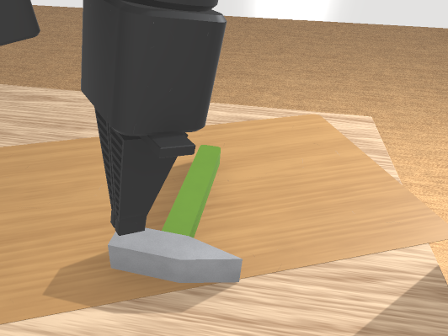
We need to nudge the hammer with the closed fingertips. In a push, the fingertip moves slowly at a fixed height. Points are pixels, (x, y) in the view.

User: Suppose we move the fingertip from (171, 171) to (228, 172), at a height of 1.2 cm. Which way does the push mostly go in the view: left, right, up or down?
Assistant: right

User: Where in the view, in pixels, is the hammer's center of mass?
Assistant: (167, 248)

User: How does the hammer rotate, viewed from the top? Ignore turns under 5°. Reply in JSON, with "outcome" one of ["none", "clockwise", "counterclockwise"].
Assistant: {"outcome": "clockwise"}
